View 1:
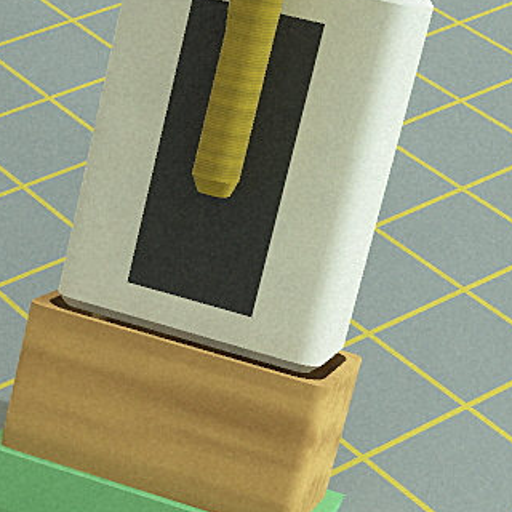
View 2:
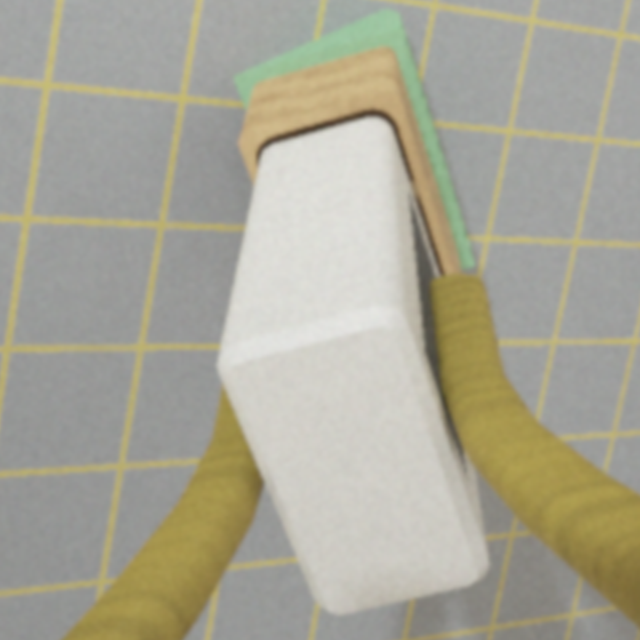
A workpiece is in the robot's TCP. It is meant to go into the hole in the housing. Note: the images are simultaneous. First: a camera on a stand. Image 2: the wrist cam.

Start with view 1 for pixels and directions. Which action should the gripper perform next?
It's lined up and straight, so slide it straight in.
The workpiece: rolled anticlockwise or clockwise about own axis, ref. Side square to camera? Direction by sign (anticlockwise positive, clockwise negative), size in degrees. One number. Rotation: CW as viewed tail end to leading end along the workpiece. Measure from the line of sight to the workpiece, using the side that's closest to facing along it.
-13
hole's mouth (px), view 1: [198, 329]
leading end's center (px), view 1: [199, 328]
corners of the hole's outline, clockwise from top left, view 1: [41, 302], [92, 281], [351, 355], [318, 383]
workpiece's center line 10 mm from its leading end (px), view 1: [218, 249]
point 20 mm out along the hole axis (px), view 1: [237, 169]
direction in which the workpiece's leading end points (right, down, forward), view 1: [-0.20, 0.94, 0.28]
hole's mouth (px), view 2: [358, 235]
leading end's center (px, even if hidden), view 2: [358, 236]
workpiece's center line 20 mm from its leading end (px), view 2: [358, 324]
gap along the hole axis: 0.1 mm
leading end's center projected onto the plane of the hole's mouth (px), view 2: [358, 235]
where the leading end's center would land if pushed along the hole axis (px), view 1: [198, 329]
